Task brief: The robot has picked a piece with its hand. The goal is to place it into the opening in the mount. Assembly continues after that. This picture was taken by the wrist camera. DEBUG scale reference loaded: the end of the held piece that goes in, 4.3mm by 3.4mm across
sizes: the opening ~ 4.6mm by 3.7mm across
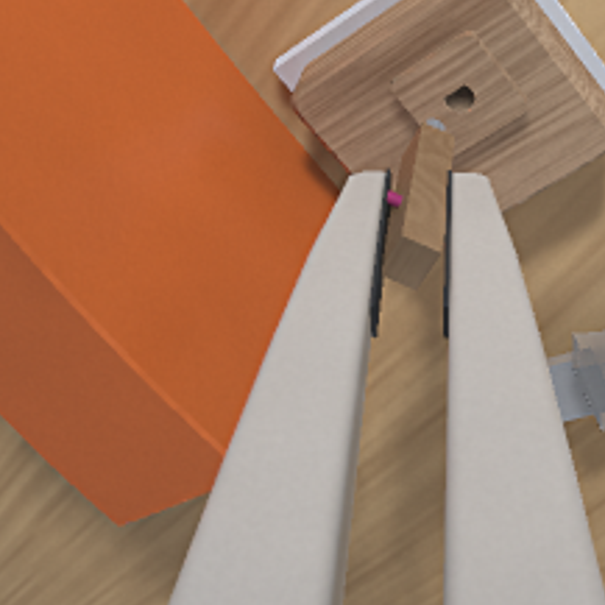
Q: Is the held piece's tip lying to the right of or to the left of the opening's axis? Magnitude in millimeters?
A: left, 3.6 mm
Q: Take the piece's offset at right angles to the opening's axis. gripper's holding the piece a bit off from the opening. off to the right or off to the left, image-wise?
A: to the left
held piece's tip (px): x=430, y=130
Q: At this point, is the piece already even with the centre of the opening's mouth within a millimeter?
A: no
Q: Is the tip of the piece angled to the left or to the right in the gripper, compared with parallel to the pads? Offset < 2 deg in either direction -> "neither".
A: right
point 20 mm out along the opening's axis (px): x=451, y=168
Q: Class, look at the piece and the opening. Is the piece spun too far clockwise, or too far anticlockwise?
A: anticlockwise
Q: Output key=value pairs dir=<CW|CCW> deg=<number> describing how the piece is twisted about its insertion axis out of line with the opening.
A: dir=CCW deg=26.1
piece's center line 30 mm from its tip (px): x=411, y=251
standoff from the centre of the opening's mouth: 4.9 mm
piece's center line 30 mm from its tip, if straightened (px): x=411, y=251
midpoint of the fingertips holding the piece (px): x=419, y=184
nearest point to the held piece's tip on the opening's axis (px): x=457, y=113
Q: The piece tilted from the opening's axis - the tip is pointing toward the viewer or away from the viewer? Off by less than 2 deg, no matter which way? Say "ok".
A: ok
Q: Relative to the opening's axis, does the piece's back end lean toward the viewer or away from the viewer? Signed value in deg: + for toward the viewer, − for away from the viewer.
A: 0.0
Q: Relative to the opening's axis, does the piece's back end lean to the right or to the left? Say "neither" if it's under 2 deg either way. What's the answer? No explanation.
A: neither
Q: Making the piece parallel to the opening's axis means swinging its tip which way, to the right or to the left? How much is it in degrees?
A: 0.0 deg
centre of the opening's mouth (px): x=459, y=98
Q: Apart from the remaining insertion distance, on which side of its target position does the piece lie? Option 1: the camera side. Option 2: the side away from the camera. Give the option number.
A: 2
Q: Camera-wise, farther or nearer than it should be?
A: Farther
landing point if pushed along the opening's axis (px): x=433, y=114
